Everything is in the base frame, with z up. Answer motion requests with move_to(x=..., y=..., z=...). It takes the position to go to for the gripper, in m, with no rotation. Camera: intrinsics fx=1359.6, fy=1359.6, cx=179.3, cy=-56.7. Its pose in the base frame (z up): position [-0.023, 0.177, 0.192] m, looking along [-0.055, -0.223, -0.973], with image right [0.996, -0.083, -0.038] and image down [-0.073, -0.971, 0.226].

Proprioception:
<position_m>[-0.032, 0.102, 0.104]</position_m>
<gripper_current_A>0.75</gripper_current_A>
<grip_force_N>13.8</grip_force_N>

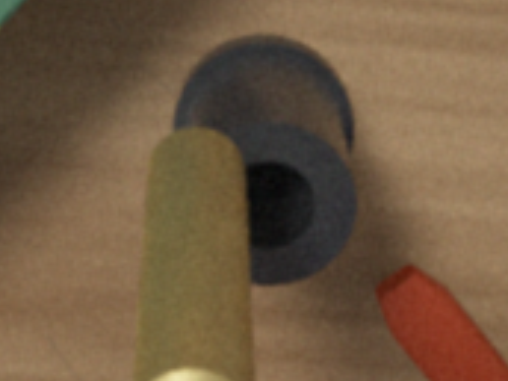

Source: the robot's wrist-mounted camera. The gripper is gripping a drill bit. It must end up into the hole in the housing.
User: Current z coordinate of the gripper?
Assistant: 0.104
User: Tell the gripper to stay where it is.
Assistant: move_to(x=-0.032, y=0.102, z=0.104)
